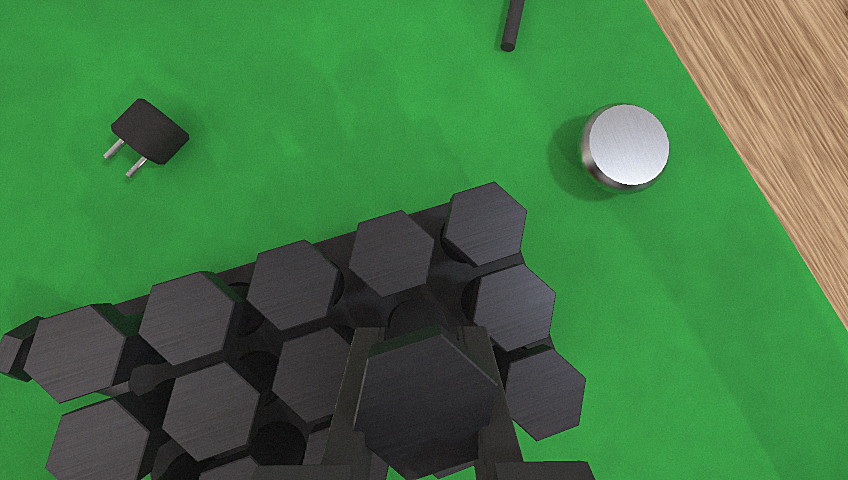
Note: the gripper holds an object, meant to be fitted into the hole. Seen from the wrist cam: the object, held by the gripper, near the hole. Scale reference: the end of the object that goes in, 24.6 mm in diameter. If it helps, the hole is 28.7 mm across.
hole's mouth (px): (413, 326)
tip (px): (418, 325)
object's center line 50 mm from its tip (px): (421, 369)
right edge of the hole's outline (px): (440, 326)
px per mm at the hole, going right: 1.9
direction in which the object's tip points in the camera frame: [-0.04, -0.05, 1.00]
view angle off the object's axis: 15.4°
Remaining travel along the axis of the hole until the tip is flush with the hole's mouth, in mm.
Unclear when looking along the axis: probably 19 to 41 mm. A look from the side would settle it.
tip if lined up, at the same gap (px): (417, 335)
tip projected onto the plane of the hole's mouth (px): (414, 318)
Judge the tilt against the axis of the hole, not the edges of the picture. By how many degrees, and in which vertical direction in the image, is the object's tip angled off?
9.3° up
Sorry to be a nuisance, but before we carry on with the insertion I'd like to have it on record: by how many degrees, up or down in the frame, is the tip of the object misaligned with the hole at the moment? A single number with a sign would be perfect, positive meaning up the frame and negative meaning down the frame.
+9.3°
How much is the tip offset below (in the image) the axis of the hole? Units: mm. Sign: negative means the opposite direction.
-4
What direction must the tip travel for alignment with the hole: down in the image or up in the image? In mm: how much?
down, 4 mm
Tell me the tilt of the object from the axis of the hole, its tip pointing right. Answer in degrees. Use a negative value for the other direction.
+2.0
